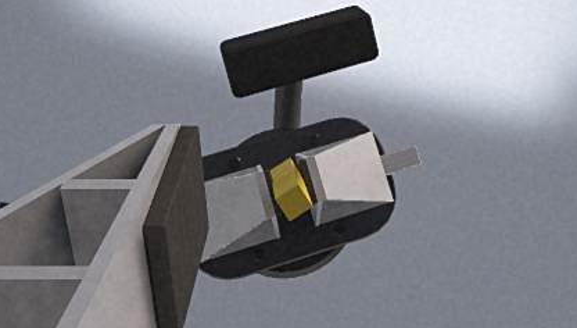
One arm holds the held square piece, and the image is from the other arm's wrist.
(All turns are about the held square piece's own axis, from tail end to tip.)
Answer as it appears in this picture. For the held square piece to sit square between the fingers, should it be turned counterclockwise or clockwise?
clockwise
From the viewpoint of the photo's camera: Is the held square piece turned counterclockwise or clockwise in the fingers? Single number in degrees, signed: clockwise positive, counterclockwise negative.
-17
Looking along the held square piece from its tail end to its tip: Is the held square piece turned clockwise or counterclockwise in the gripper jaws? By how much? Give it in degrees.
clockwise, 17°
